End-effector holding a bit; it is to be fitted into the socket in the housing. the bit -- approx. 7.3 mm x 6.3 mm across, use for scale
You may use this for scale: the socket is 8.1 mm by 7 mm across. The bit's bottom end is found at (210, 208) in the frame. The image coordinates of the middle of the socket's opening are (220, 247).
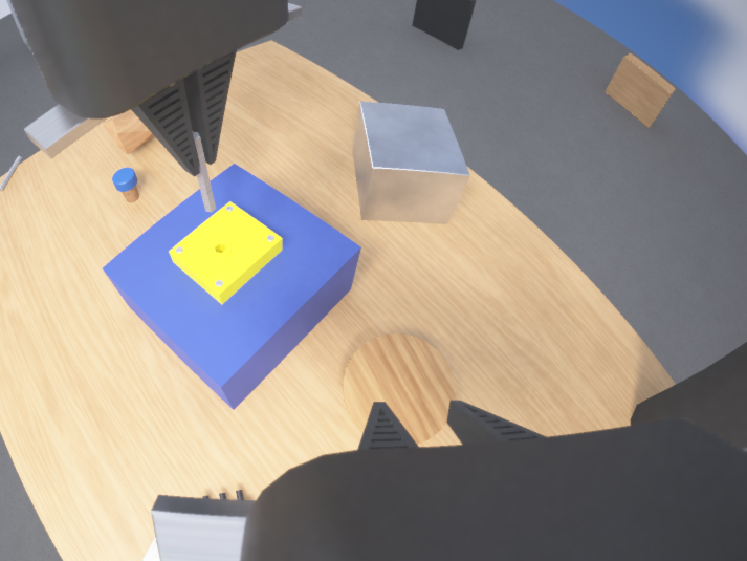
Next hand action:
It's lined up and straight, so slide it straight in.
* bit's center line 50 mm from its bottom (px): (195, 145)
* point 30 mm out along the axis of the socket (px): (213, 219)
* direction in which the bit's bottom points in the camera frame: [0.02, 0.41, 0.91]
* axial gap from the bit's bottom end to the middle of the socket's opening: 41 mm
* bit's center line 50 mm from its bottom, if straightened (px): (195, 144)
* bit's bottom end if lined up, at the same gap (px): (210, 208)
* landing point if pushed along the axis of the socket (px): (220, 247)
